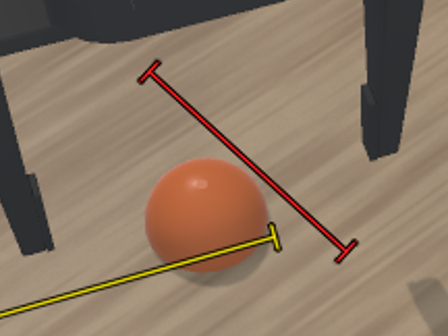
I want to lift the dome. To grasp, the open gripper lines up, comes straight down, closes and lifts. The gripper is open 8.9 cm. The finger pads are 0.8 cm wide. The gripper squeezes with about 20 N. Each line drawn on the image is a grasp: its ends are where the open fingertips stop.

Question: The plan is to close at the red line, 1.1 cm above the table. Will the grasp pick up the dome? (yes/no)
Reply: no
